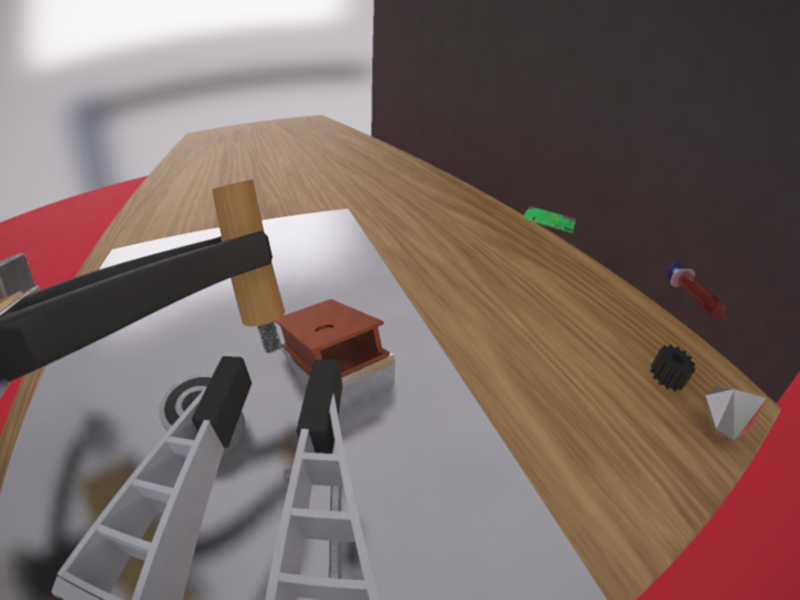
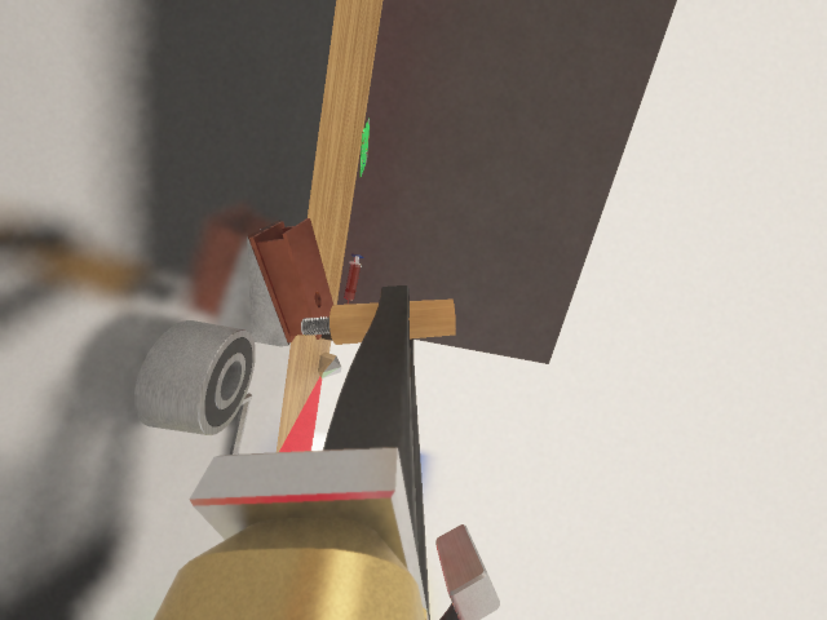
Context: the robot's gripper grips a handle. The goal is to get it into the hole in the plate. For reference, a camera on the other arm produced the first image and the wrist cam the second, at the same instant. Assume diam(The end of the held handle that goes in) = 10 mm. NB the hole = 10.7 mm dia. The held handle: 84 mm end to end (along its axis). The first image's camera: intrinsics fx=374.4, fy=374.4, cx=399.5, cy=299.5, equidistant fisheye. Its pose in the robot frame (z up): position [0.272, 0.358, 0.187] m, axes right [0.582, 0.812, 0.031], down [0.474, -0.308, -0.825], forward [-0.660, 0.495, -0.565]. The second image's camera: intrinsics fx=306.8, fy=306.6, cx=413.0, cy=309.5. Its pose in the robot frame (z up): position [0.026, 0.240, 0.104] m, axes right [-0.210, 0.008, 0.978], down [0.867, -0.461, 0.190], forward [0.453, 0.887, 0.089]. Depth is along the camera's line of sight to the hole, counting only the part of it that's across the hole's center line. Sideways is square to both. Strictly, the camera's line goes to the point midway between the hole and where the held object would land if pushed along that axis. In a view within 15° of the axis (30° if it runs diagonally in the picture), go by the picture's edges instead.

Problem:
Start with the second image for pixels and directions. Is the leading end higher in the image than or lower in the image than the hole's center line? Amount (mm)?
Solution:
lower, 15 mm

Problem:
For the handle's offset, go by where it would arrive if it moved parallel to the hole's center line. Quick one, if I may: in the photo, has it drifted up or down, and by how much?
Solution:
Down, 15 mm

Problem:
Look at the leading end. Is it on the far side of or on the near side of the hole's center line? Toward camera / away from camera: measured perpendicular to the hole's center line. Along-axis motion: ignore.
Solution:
near side

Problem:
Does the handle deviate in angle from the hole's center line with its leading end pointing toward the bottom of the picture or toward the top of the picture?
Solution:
up

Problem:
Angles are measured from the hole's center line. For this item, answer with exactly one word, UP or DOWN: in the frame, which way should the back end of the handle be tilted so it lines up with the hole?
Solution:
UP
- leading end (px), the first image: [273, 349]
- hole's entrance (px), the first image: [324, 328]
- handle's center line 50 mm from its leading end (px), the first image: [247, 254]
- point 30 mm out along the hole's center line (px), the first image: [311, 275]
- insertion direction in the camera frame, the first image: [0.16, 0.93, 0.32]
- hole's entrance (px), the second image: [318, 299]
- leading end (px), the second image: [304, 327]
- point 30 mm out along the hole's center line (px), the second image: [363, 294]
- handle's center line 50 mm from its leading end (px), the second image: [392, 321]
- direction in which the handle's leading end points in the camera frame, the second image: [-1.00, 0.07, 0.04]
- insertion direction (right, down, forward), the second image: [-0.99, 0.10, 0.06]
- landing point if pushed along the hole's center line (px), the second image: [303, 327]
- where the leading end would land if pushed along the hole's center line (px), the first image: [273, 349]
